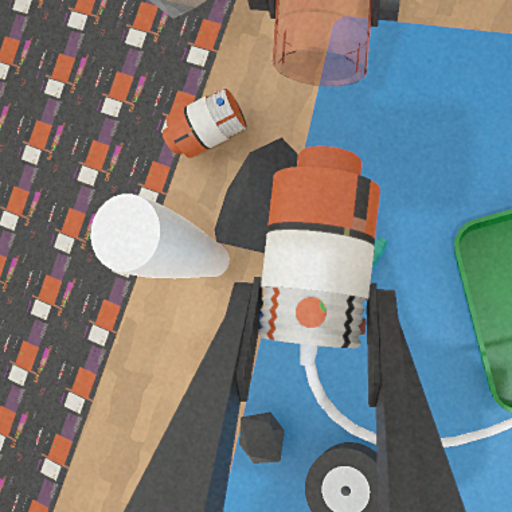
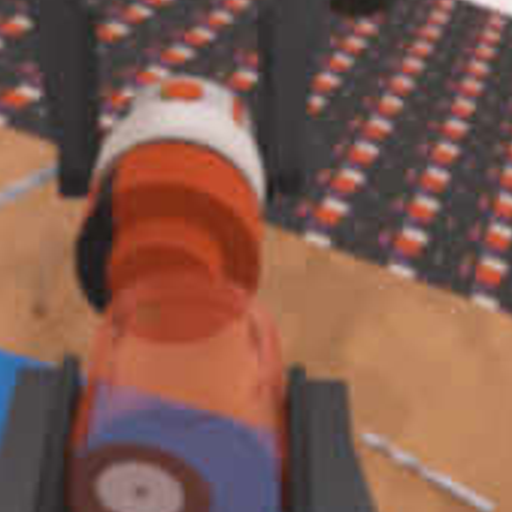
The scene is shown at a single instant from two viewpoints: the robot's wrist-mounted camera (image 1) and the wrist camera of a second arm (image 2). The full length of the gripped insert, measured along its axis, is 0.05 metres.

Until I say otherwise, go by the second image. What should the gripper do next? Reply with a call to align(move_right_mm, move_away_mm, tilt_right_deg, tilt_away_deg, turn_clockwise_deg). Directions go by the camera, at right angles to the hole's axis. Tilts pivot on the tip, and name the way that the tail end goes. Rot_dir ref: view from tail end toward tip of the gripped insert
align(4.4, -2.0, -1, 6, 0)
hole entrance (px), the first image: (319, 69)
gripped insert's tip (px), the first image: (330, 157)
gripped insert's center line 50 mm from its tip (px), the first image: (309, 342)
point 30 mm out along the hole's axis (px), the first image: (310, 186)
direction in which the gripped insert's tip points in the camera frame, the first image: [0.11, -0.99, 0.02]
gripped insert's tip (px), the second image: (162, 292)
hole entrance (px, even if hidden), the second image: (187, 354)
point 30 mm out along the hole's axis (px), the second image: (195, 260)
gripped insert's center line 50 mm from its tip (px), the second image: (185, 148)
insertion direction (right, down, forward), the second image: [0.00, 0.55, -0.83]
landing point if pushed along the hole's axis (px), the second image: (153, 363)
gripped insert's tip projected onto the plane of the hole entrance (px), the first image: (337, 73)
